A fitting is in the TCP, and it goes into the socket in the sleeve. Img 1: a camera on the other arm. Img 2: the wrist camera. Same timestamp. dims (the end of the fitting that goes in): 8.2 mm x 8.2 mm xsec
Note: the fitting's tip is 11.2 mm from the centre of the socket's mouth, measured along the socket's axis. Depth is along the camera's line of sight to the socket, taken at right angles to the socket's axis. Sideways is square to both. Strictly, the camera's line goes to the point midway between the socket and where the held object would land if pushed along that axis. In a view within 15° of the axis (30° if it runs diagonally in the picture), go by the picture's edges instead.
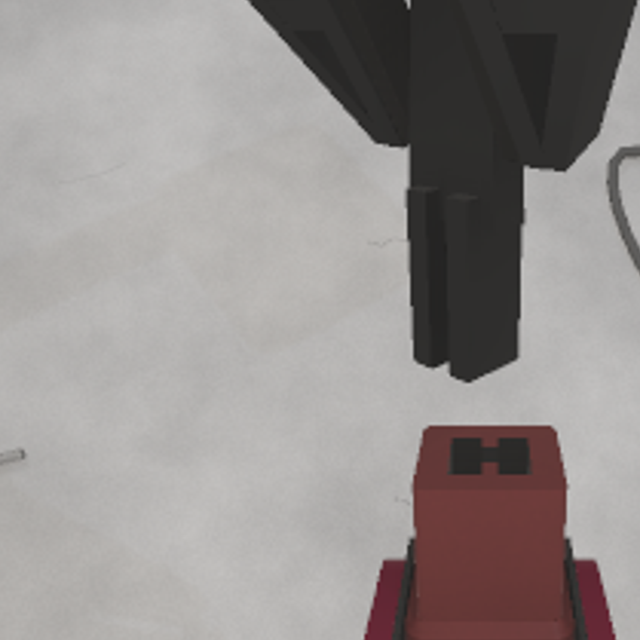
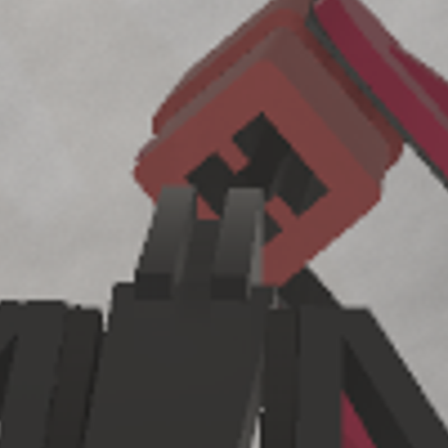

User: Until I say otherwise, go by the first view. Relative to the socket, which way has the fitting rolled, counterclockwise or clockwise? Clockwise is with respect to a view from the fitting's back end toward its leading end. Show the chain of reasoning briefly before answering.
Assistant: Across its leading end, its midline runs from (441, 352) to (492, 371)
Matched to the socket, that would run from (431, 361) to (501, 361)
So it's rolled about 42° clockwise
Final answer: Clockwise
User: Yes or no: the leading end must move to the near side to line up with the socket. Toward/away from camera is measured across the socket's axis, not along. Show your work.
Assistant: The first view: leading end at (466, 361), socket at (489, 455)
The second view: leading end at (212, 234), socket at (256, 184)
Let g be the gap along the axis, d the offset away from the first view's camera, and s the offset to the right in the first view
s ≈ -2.6 mm
In the first view it looks 10.3 mm out along the axis: 0.89 g + 0.45 d + 0.01 s = 10.3
In the second view it looks -1.8 mm across the axis (right is positive): -0.9 d + 0.43 s = -1.8
Solving: g = 11.2 mm, d = 0.8 mm
Final answer: Yes
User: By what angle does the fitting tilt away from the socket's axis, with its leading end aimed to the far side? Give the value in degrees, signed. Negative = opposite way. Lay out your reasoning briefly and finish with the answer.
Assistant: If it were straight, the fitting would be seen about 71° from end-on
It's seen about 66° from end-on
Its back end leans 71 - 66 = 5° to the near side, so its leading end points to the far side
Final answer: 5
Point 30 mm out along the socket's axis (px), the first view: (489, 186)
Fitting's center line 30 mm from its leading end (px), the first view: (463, 64)
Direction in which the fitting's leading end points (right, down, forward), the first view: [-0.01, 0.89, 0.45]
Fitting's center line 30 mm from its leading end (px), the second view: (176, 401)
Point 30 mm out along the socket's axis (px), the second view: (208, 297)
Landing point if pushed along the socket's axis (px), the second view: (229, 196)
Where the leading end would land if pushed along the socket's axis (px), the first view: (467, 452)
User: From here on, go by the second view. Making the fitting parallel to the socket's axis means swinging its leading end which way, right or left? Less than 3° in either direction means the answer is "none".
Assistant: Right
